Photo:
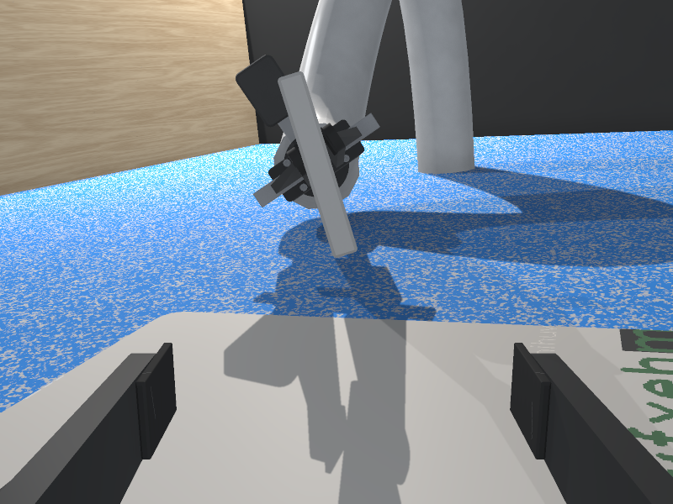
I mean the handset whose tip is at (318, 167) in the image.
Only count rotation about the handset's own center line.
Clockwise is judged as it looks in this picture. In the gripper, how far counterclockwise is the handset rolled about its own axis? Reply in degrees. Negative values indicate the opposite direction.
-17

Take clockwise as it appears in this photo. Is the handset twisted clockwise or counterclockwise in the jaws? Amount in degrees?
clockwise, 17 degrees

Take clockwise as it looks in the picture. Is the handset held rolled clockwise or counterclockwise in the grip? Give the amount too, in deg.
clockwise, 17 degrees

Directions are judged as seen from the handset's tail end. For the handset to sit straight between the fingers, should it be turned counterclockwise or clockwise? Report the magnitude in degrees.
clockwise, 17 degrees
